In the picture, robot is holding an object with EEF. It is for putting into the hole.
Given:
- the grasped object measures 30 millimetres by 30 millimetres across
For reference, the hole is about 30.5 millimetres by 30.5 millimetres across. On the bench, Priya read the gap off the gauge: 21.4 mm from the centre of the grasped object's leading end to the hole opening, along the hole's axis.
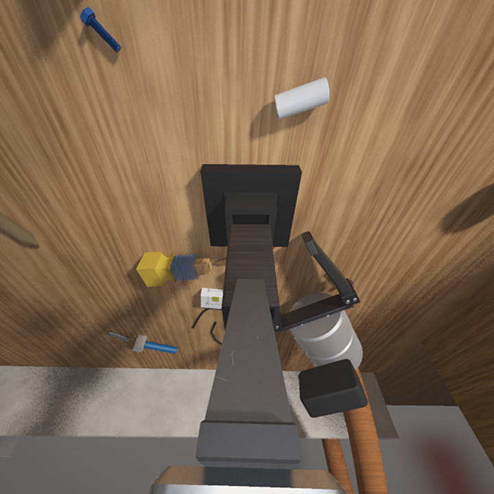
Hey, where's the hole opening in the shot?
(250, 229)

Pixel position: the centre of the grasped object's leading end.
(249, 239)

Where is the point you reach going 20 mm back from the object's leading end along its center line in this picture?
(249, 258)

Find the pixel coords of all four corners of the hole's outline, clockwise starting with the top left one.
(232, 214), (269, 214), (266, 242), (233, 242)

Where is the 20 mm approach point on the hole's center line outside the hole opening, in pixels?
(250, 244)

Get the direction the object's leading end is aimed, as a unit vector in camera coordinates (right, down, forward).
[0.01, -0.69, 0.72]

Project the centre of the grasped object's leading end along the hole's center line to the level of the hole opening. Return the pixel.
(249, 223)

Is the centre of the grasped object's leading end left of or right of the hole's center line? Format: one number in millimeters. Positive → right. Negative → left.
-0.6

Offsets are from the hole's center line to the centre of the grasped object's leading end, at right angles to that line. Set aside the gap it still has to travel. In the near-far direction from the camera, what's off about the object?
It's too near the camera.

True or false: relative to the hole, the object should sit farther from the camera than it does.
True

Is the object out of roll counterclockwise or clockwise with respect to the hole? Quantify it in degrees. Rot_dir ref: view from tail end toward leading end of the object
counterclockwise, 1 degree

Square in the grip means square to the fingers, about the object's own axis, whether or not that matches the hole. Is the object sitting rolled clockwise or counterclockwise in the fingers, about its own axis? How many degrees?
0 degrees

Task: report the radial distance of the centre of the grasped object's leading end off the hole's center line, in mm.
6.5 mm
